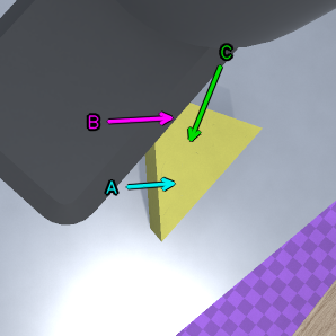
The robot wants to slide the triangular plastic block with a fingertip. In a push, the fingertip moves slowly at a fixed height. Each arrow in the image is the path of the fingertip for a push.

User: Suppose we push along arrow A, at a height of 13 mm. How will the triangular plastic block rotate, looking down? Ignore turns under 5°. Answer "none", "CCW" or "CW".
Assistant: CCW
